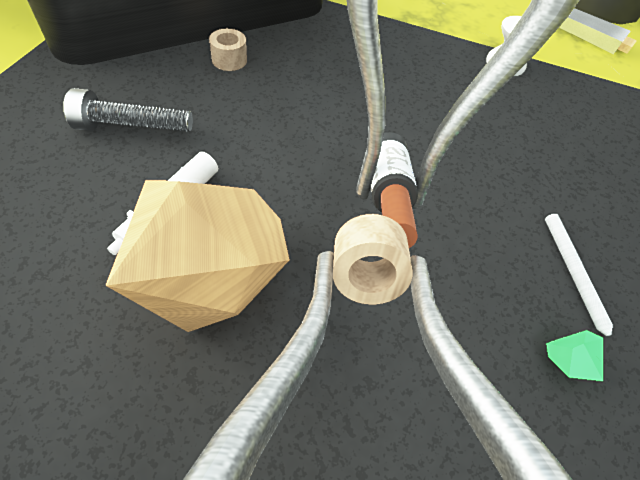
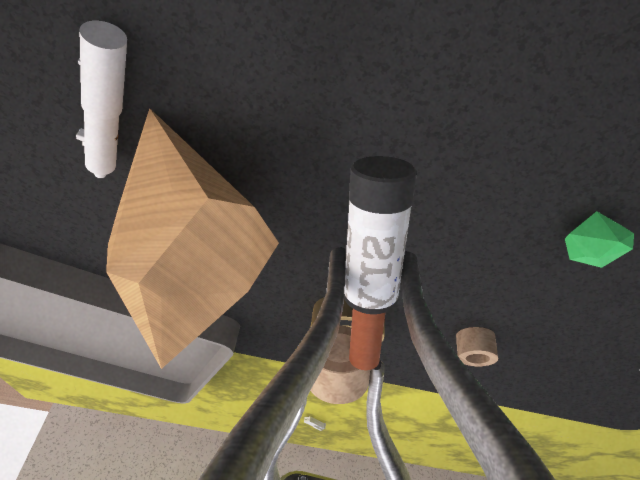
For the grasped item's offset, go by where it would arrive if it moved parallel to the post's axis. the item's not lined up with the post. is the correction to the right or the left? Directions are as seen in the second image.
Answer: to the right

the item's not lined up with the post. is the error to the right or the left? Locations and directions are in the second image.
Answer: to the left

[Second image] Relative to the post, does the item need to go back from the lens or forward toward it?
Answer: Forward toward the lens, 3.8 mm.

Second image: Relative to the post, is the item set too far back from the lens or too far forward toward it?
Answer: Too far back from the lens, 3.8 mm.
